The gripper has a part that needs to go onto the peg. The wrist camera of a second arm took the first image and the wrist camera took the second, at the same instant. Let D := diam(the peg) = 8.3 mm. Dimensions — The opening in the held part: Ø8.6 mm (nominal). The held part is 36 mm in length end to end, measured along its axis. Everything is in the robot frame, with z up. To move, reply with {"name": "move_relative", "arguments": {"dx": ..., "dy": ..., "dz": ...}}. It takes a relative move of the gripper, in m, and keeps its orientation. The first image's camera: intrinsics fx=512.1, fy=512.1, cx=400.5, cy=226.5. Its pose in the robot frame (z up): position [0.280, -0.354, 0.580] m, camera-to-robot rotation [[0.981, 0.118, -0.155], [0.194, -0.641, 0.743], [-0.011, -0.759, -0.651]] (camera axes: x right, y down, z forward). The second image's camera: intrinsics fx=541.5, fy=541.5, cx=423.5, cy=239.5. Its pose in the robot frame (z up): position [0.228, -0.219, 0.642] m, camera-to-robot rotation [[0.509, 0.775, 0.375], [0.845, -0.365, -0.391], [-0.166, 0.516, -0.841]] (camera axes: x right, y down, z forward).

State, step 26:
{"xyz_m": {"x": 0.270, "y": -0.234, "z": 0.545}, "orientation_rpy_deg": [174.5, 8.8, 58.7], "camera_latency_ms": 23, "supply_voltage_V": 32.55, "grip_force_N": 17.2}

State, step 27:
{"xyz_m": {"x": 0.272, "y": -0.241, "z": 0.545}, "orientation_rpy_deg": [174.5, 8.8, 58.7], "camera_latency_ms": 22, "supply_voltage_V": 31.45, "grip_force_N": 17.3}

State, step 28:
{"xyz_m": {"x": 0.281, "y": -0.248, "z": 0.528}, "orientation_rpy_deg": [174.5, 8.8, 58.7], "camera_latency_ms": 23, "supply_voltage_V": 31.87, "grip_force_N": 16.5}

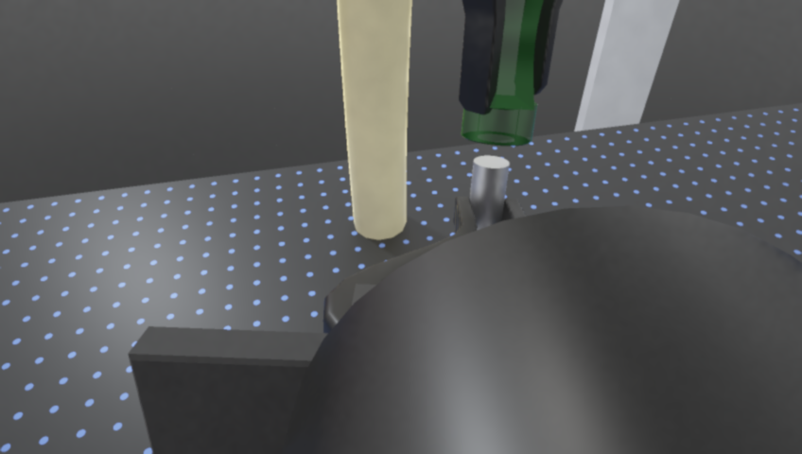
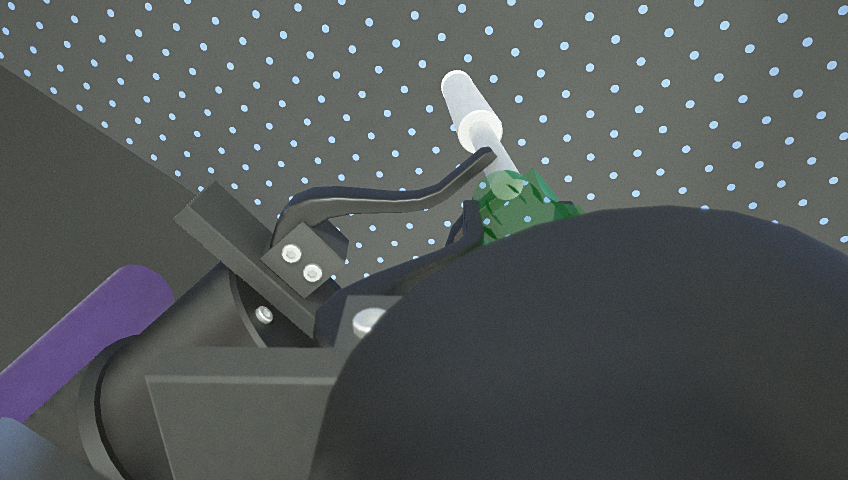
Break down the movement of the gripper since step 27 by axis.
{"x": 0.009, "y": -0.007, "z": -0.017}

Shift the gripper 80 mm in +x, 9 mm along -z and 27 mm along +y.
{"name": "move_relative", "arguments": {"dx": 0.080, "dy": 0.027, "dz": -0.009}}
